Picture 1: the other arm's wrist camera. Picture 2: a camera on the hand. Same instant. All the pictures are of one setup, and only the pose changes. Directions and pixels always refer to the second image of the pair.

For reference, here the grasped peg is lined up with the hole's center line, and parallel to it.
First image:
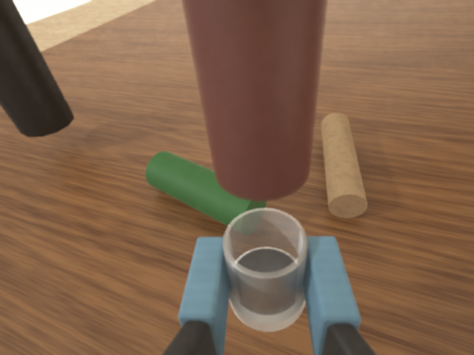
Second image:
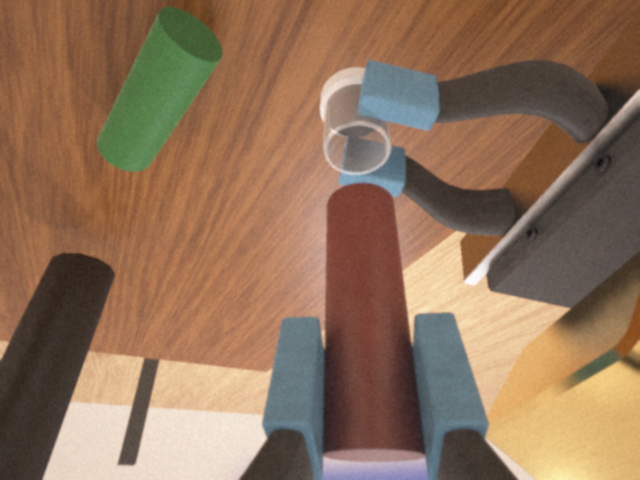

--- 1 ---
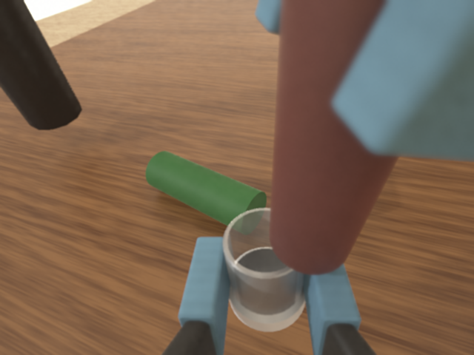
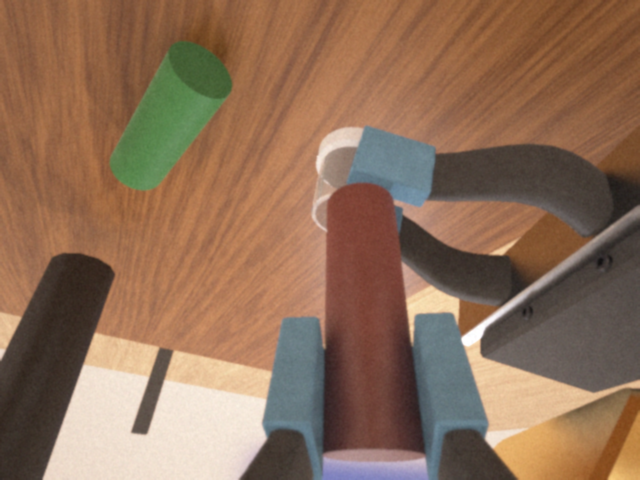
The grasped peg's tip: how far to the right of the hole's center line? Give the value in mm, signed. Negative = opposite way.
3.9

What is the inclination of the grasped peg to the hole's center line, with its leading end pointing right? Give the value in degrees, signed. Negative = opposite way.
-7

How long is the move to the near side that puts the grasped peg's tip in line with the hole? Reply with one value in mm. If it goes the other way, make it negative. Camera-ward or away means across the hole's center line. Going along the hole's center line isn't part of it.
-10.3
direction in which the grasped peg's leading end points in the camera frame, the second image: [0.02, -0.80, 0.59]
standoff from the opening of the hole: 3.6 mm

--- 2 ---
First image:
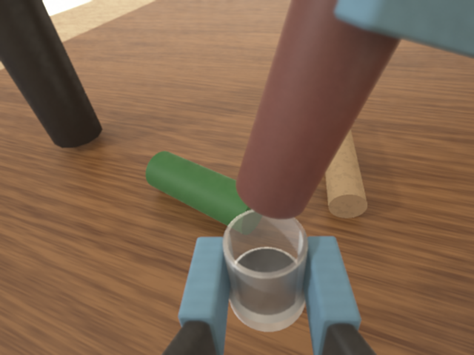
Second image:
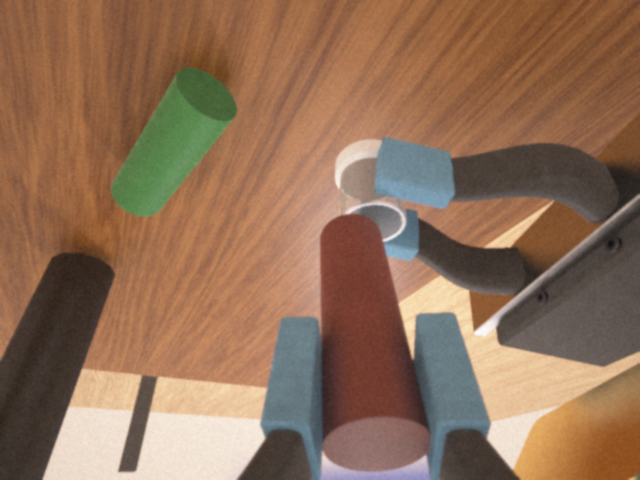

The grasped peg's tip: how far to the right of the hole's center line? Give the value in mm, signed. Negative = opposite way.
-7.3

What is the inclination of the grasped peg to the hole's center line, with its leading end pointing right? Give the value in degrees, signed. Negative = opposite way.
-4

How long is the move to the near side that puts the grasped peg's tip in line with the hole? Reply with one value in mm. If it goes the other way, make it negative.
-4.4
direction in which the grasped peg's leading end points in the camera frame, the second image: [-0.02, -0.58, 0.82]
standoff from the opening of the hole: 9.1 mm
